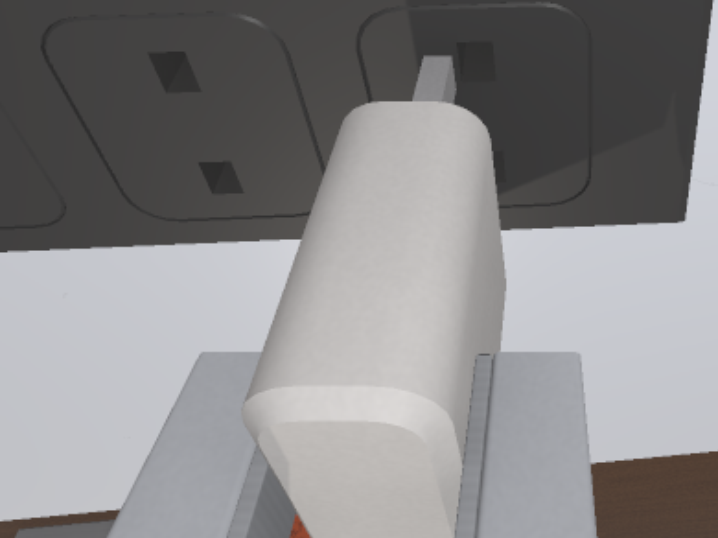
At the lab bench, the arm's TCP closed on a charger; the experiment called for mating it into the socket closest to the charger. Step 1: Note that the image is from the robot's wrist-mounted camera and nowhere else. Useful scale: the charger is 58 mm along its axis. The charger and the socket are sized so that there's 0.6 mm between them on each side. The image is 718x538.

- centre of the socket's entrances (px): (483, 117)
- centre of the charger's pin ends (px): (449, 125)
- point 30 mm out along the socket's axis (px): (473, 275)
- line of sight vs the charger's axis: 43 deg
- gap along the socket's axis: 0 mm
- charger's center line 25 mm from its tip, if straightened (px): (435, 253)
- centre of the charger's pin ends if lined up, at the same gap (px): (483, 118)
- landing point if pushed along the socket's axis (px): (449, 124)
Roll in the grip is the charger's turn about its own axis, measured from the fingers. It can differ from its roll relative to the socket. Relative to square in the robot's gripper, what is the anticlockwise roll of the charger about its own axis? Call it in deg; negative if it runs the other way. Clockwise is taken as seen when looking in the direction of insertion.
0
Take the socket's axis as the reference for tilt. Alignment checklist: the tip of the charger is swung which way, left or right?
right
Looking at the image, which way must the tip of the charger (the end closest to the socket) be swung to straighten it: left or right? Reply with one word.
left
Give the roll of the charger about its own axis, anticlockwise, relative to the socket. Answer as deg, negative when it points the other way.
0
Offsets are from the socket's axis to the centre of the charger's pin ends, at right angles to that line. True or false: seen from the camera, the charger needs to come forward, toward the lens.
True
